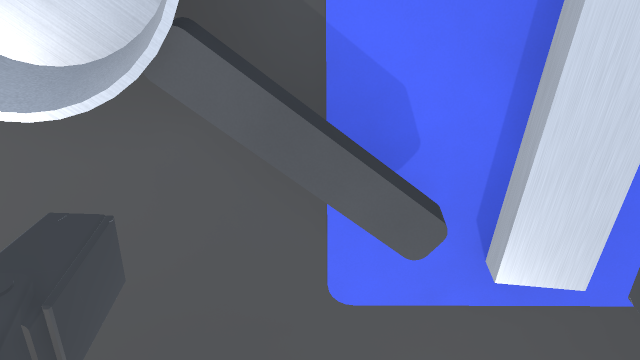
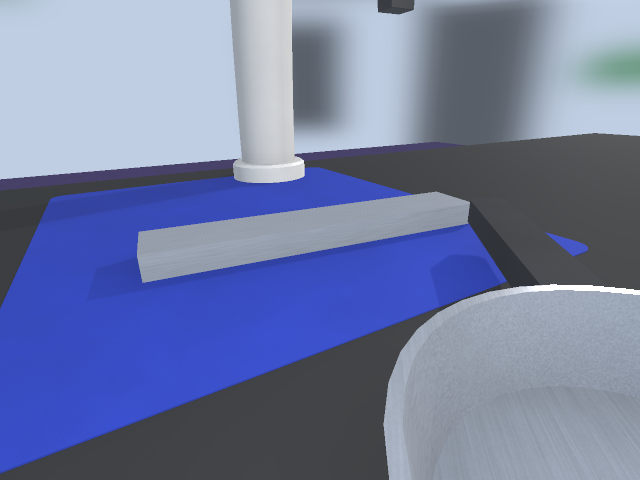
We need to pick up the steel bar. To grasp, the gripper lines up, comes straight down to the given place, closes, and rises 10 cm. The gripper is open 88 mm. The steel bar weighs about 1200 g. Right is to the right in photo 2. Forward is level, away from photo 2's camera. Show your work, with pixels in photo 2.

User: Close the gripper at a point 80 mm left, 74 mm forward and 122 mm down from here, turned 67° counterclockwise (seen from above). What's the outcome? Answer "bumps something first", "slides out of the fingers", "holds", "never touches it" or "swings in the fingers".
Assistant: Open fingertips: [228, 231] and [356, 225]
Their height above the table: 9 mm
Way in: a finger hits the steel bar at [359, 218].
Answer: bumps something first
